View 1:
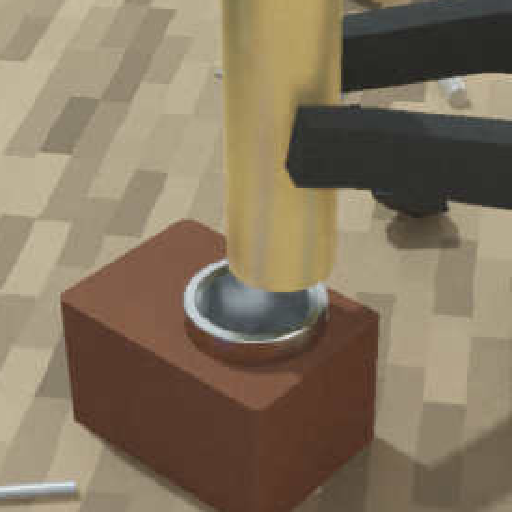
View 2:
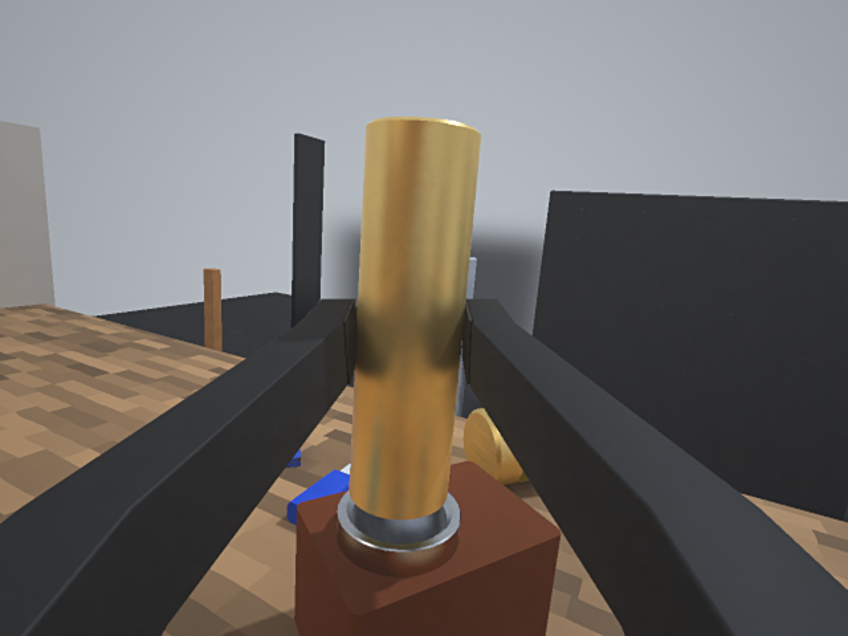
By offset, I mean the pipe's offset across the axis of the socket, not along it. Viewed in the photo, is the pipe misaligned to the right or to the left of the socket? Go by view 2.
Left
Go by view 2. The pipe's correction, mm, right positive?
0.8 mm
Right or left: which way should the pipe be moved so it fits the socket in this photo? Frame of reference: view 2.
right
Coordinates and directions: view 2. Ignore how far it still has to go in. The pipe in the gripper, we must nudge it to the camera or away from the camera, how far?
Away from the camera, 7.7 mm.
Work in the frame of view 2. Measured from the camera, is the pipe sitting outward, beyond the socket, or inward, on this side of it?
Inward
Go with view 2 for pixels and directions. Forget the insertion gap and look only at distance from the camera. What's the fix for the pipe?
Move it away from the camera.
